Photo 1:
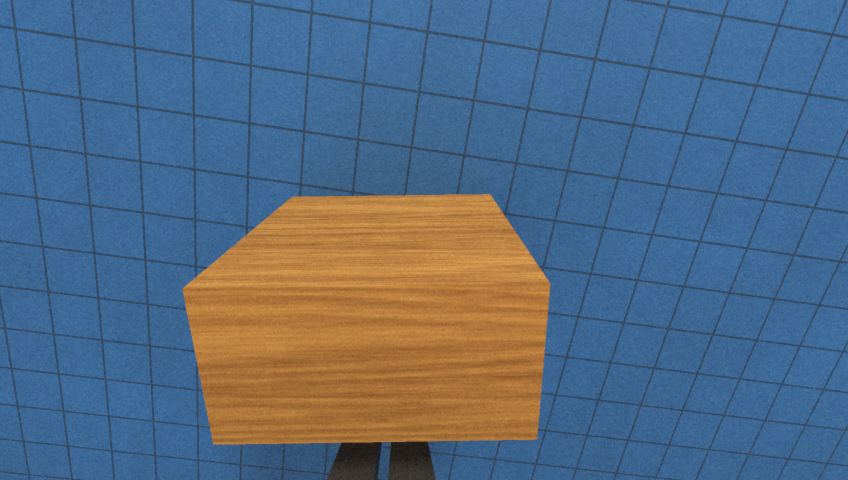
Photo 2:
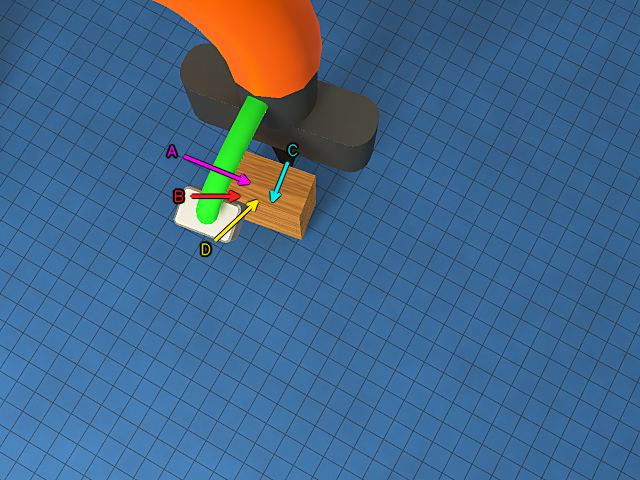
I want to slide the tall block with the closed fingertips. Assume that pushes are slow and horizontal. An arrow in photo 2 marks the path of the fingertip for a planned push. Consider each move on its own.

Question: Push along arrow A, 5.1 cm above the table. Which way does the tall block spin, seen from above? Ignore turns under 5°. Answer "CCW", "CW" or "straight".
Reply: straight

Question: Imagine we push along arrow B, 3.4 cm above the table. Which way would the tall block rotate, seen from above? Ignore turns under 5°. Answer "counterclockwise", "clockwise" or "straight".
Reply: straight

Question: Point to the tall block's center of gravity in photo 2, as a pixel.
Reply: [269, 195]
